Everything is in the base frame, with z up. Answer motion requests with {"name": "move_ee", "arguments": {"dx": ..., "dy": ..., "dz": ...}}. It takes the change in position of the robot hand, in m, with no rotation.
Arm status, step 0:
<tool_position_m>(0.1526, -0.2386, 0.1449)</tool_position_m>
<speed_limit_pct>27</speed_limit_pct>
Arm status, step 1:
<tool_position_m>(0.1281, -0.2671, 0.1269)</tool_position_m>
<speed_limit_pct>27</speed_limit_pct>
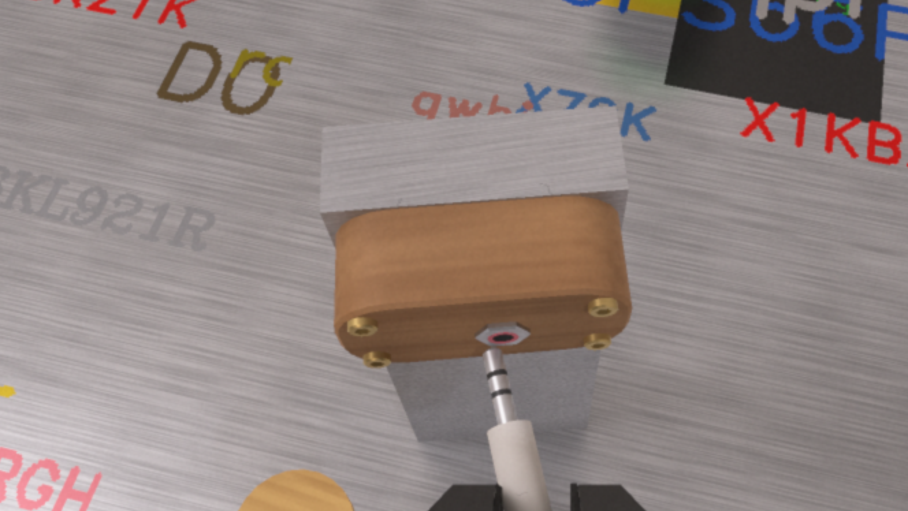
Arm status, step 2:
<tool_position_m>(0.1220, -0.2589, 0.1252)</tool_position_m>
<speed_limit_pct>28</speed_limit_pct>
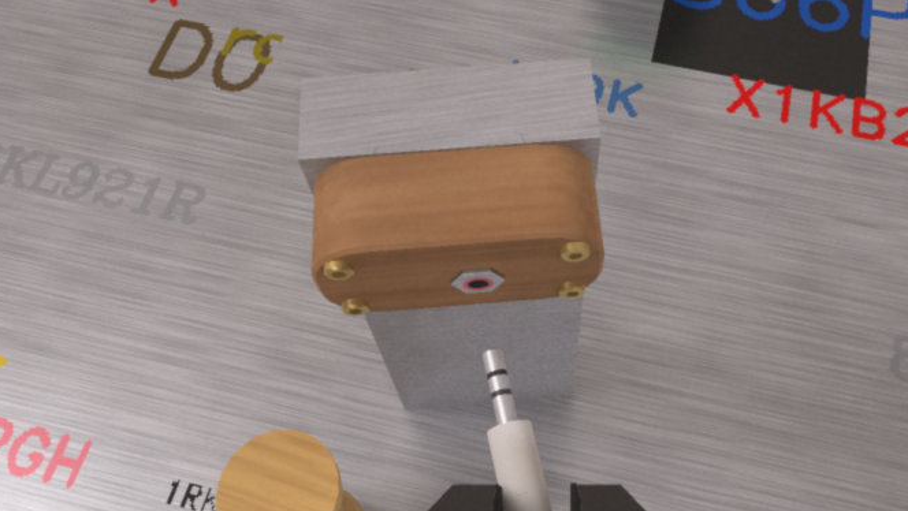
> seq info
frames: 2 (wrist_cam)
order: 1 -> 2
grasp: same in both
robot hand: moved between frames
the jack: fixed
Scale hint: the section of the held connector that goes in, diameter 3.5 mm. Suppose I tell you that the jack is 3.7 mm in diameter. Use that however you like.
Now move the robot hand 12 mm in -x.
{"name": "move_ee", "arguments": {"dx": -0.0120, "dy": 0.0000, "dz": 0.0000}}
